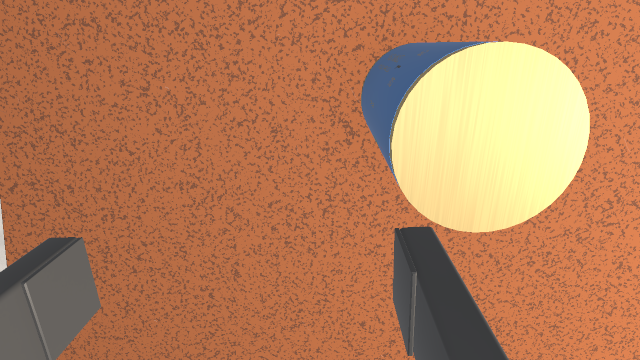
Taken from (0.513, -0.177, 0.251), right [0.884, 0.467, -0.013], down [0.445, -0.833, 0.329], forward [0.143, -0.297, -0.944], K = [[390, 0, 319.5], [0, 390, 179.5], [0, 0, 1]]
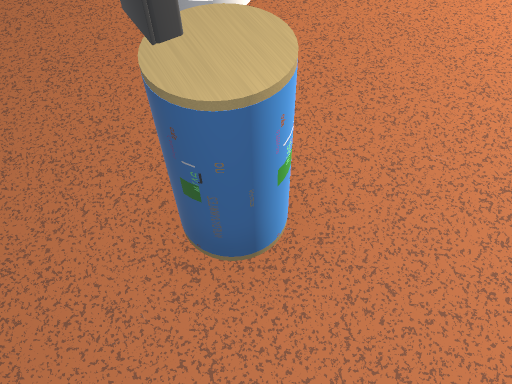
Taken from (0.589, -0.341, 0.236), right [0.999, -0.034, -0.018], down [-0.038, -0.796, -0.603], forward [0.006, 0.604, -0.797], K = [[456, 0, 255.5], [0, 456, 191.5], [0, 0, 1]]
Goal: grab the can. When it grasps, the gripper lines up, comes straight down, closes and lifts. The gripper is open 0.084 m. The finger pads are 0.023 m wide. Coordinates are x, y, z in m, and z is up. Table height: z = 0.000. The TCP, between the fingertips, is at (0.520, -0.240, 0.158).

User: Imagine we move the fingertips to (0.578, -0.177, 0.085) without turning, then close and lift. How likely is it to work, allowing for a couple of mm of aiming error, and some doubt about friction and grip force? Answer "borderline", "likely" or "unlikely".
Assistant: likely

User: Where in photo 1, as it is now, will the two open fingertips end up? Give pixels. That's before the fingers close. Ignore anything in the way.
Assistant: (363, 123) and (561, 116)
